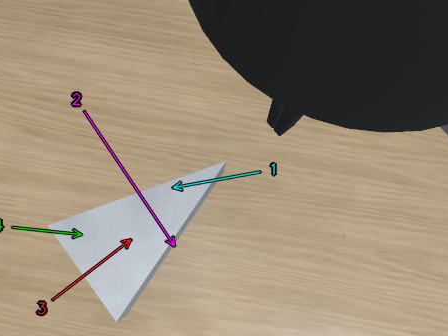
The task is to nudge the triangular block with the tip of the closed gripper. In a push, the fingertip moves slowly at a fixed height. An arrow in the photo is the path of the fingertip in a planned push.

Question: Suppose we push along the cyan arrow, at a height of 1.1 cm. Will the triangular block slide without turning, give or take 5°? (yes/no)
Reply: no
